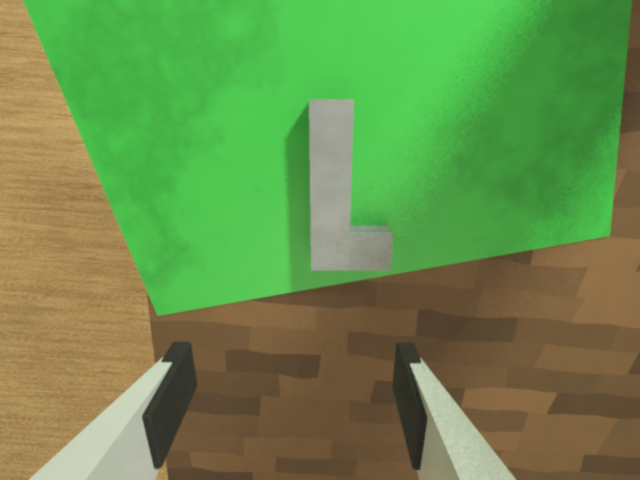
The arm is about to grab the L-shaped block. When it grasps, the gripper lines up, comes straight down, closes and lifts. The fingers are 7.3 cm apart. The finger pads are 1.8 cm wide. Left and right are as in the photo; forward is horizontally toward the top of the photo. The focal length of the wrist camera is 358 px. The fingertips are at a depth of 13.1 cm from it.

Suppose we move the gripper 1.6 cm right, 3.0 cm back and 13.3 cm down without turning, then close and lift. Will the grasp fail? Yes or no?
Yes
